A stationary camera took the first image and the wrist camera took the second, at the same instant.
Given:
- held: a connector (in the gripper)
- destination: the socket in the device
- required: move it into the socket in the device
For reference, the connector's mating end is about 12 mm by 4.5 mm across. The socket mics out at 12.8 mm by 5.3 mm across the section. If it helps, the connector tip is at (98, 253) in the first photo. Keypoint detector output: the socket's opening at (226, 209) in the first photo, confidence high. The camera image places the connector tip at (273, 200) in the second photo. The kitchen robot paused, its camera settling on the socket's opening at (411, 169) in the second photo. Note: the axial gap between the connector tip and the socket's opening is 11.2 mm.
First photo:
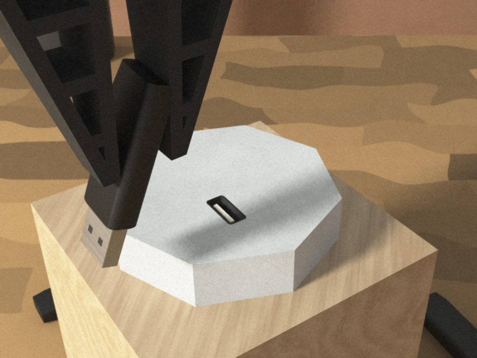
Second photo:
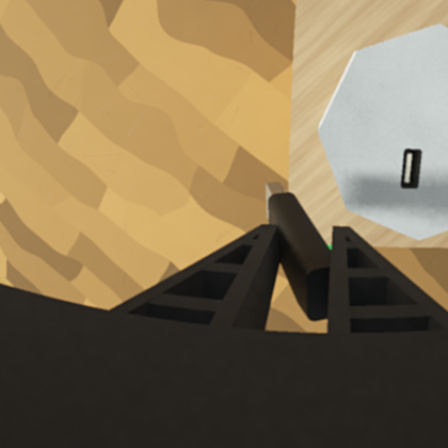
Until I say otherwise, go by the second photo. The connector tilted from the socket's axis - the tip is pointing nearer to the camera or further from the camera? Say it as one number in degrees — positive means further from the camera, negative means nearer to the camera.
-5

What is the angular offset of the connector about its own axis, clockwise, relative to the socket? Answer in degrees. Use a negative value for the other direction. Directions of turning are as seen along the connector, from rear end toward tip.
-3

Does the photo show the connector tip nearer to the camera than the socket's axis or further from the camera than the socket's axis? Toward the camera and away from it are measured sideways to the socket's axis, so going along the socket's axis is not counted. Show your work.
The second photo: tip at (273, 200), socket at (411, 169)
The first photo: tip at (98, 253), socket at (226, 209)
Let g be the gap along the axis, d the offset away from the second photo's camera, and s the offset to the right in the second photo
s ≈ -43.7 mm
In the second photo it looks -13.2 mm out along the axis: 0.32 g + 0.82 d + 0.48 s = -13.2
In the first photo it looks -9.7 mm out along the axis: 0.79 g - 0.49 d + 0.37 s = -9.7
Solving: g = 11.3 mm, d = 5.1 mm
So: Further

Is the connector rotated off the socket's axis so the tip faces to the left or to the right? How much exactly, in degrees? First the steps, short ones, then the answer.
Tip at (273, 200)
30 mm back along its center line: (298, 249)
If it were straight, that would be at (254, 243)
The difference has a component of 42.4 px to the right
At about 4.13 px/mm, that's 42.4 / 4.13 = 10.3 mm
Its rear end leans asin(10.3 / 30) = 20° that way, so its tip points to the left
So: Left, 20 deg
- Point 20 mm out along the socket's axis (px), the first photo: (224, 152)
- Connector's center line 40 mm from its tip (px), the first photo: (137, 108)
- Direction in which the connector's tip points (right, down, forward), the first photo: [-0.30, 0.85, 0.42]
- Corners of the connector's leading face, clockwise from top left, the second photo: (265, 182), (280, 181), (281, 216), (267, 218)
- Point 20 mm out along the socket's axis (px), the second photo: (423, 188)
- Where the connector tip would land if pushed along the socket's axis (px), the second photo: (278, 188)
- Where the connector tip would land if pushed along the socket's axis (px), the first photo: (104, 286)

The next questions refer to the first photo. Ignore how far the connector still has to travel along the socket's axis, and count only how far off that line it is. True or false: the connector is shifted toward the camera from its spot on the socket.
True

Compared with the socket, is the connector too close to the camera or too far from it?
Too close

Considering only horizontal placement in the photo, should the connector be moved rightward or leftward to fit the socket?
It should be moved rightward.
